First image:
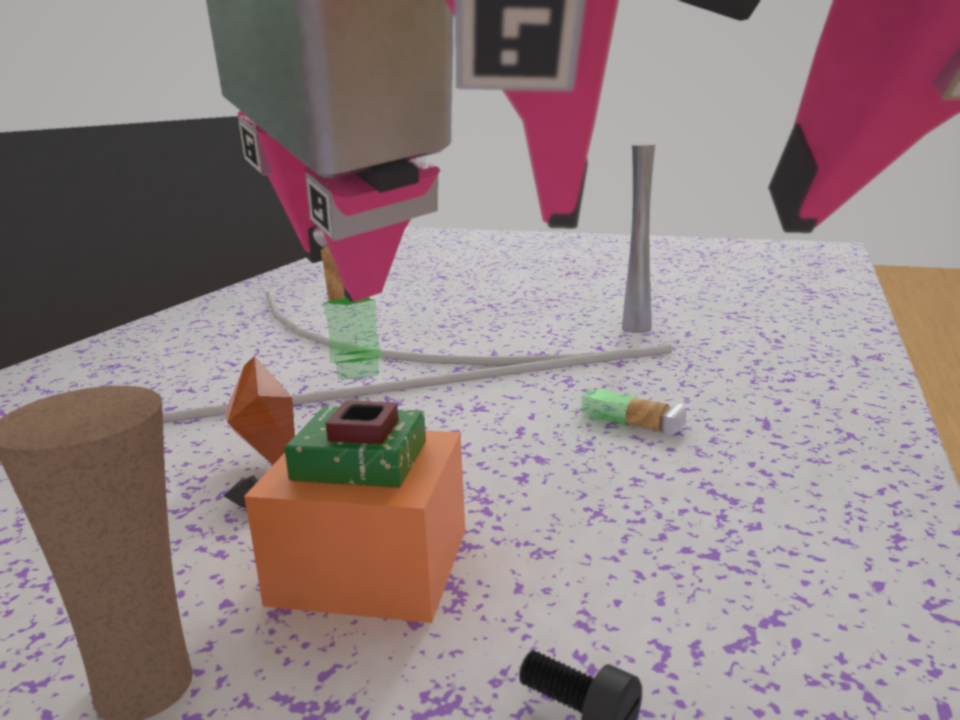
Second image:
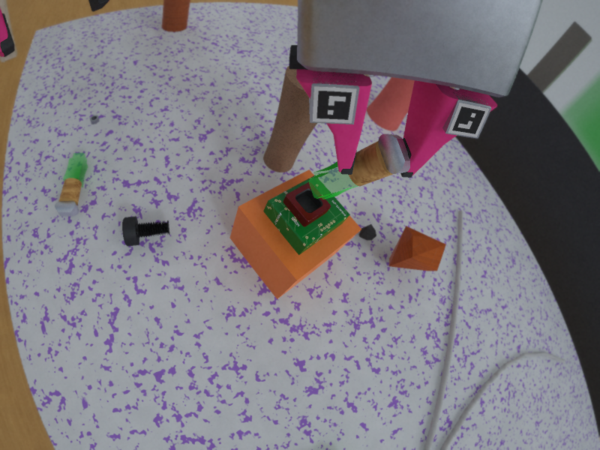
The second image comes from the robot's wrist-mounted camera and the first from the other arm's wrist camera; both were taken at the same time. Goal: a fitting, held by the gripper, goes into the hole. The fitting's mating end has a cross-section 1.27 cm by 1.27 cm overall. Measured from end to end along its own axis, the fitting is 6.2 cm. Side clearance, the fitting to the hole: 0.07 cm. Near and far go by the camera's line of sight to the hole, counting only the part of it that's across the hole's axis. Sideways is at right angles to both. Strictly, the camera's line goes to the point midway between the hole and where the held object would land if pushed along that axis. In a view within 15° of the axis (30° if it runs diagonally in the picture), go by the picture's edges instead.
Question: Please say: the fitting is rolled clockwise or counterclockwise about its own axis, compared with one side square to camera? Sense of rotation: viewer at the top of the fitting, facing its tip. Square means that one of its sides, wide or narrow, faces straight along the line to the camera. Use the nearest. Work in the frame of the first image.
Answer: clockwise

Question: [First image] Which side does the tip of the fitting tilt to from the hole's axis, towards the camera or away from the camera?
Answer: towards

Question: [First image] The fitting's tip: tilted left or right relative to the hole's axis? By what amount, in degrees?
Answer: right, 1°

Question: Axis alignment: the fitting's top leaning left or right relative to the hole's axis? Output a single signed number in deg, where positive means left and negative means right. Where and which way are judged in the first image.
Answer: 1

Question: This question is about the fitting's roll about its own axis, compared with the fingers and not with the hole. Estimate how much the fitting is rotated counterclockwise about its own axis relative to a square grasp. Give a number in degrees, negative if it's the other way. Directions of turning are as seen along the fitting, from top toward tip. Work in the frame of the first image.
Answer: 25

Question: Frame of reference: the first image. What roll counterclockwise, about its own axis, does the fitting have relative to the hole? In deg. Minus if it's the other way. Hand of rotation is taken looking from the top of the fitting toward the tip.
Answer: -12
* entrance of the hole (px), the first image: [362, 412]
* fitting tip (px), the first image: [358, 377]
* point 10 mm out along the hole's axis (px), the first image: [359, 389]
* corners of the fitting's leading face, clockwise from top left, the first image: [337, 379], [363, 375], [380, 375], [354, 379]
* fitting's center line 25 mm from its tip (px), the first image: [351, 314]
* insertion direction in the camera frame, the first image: [0.04, 0.94, 0.34]
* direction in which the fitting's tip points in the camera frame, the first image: [0.13, 0.99, -0.06]
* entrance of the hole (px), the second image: [309, 200]
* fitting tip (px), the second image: [317, 187]
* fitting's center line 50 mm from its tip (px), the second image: [384, 158]
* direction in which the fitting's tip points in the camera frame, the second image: [-0.64, 0.23, 0.73]
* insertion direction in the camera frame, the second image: [-0.32, 0.47, 0.82]
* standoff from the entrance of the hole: 14.8 mm
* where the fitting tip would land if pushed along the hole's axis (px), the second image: [309, 200]
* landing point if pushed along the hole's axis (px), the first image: [362, 412]
